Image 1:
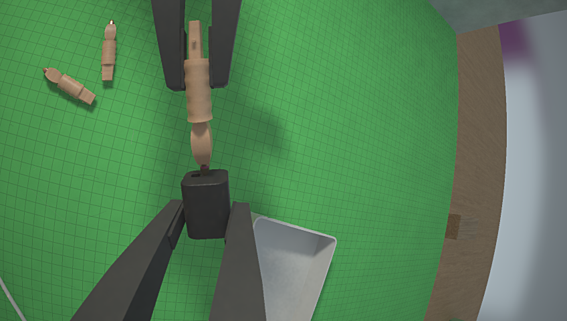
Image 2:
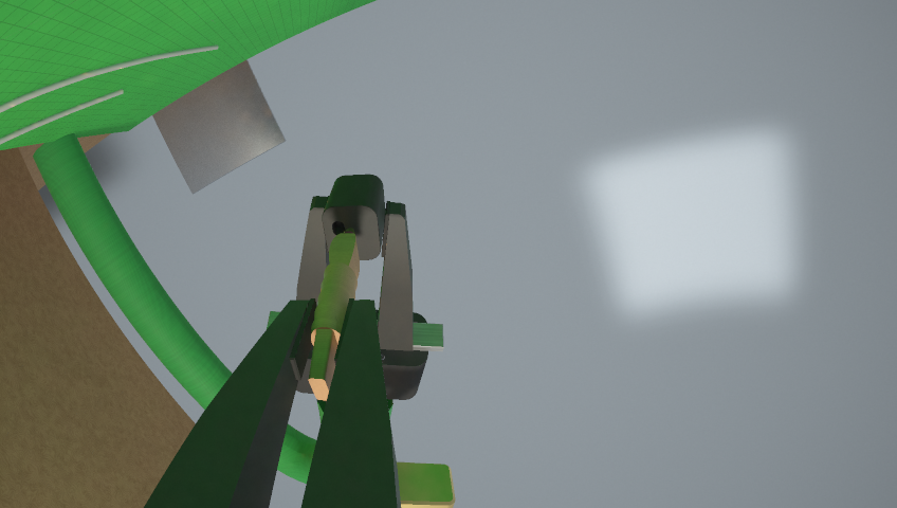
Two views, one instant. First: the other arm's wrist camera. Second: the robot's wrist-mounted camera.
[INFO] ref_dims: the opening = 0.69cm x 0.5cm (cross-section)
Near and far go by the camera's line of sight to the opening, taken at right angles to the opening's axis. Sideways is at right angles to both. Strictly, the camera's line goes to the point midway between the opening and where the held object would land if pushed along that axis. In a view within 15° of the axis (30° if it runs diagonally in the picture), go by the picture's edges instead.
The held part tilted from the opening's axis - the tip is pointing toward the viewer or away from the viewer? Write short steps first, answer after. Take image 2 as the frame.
If it were straight, the held part would be seen about 34° from end-on
It's seen about 39° from end-on
Its tail end leans 39 - 34 = 5° away from the viewer, so its tip points toward the viewer
Answer: Toward

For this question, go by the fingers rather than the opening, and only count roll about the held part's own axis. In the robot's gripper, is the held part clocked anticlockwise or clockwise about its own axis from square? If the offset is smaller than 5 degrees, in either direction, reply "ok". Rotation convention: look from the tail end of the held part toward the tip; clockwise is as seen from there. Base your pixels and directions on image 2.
ok
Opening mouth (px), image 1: (196,175)
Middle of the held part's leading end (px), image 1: (205,174)
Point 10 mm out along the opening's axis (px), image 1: (194,155)
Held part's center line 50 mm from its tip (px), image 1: (197,72)
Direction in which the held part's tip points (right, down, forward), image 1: [0.02, 0.95, 0.32]
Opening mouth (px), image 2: (338,228)
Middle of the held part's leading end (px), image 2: (351,230)
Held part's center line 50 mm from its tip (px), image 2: (331,327)
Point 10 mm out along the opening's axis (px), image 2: (334,242)
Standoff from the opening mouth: 0.3 mm
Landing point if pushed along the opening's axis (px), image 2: (351,230)
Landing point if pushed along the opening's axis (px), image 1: (205,175)

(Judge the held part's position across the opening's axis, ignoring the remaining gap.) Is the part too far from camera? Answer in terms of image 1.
No

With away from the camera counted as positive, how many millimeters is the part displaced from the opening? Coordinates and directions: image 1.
-1.6 mm
